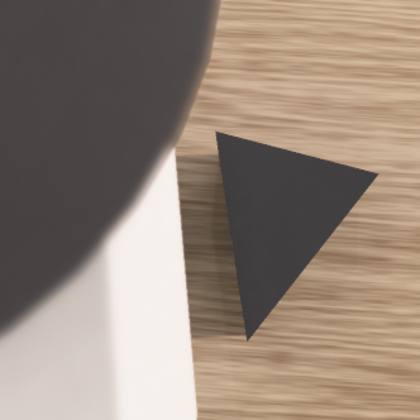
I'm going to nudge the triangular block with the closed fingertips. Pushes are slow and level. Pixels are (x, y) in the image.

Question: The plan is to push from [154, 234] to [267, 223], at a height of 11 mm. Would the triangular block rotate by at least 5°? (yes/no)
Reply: no
